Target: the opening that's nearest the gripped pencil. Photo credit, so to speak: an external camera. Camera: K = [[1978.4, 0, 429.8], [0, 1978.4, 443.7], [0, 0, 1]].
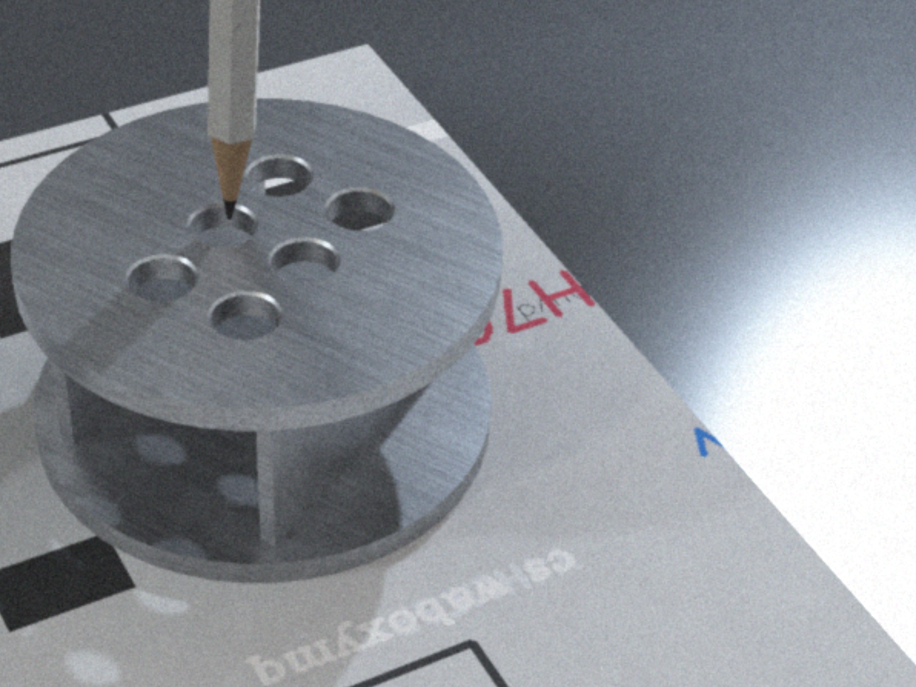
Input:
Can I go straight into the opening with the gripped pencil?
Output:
Not yet. Tilt the gripped pencil's top 3° to the left, pivoting on its leading end. Shift the gripped pencil 1 mm to the left and 2 mm toward the viewer. Then slide it straight in.
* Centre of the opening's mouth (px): (222, 224)
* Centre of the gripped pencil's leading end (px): (229, 218)
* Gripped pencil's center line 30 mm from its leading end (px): (233, 68)
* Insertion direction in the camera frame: [-0.03, 0.71, 0.70]
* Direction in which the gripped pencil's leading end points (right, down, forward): [-0.09, 0.73, 0.68]

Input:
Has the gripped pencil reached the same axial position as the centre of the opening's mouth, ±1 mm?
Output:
Yes
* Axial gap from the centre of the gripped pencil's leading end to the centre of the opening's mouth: 0 mm
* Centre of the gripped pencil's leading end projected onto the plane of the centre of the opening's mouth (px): (229, 219)
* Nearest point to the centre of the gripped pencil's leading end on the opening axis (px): (222, 224)
